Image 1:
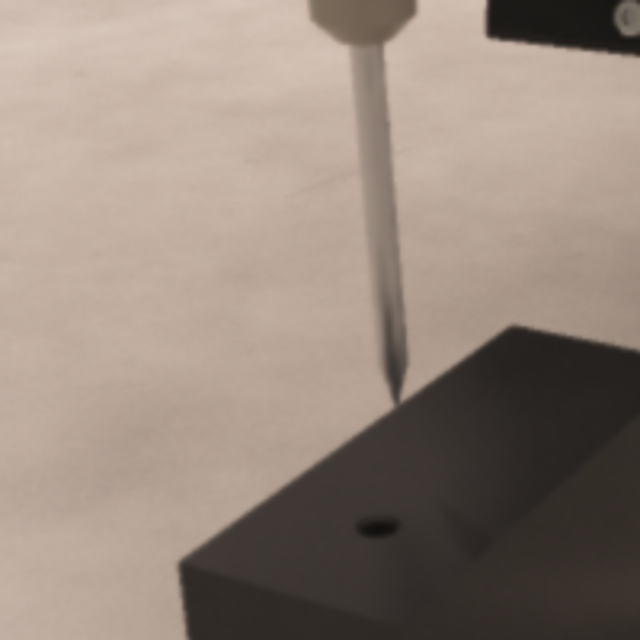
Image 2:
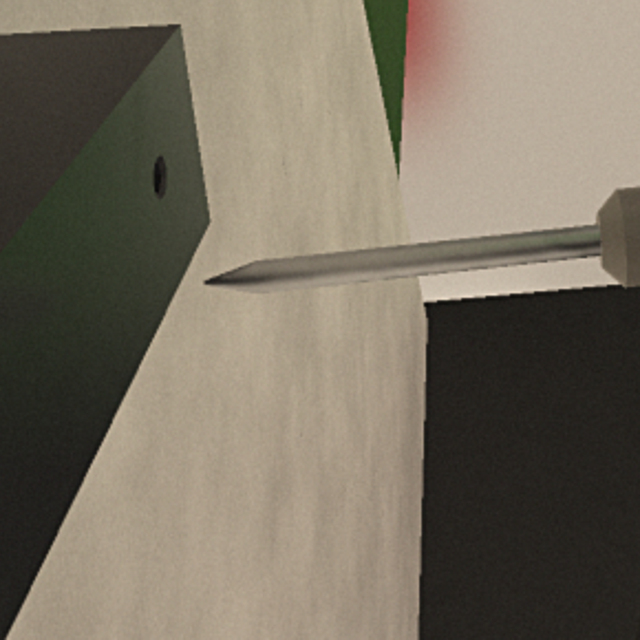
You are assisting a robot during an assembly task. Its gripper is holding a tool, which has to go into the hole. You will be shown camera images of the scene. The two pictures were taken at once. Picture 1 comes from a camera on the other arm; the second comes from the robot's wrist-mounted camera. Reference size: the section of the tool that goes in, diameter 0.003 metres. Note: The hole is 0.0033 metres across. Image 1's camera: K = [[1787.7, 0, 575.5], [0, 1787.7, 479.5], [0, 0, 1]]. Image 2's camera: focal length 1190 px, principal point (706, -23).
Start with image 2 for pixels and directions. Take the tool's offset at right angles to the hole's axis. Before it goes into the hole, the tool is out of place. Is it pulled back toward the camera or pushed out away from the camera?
Pulled back
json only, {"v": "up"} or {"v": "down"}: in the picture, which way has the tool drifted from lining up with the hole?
{"v": "down"}
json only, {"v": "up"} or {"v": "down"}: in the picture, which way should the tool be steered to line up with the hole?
{"v": "up"}
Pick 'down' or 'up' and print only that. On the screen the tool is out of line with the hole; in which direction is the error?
down
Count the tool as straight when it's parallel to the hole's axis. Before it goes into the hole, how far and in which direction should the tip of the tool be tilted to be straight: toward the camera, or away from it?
2° away from the camera
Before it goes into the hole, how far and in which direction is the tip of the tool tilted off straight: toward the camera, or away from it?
2° toward the camera
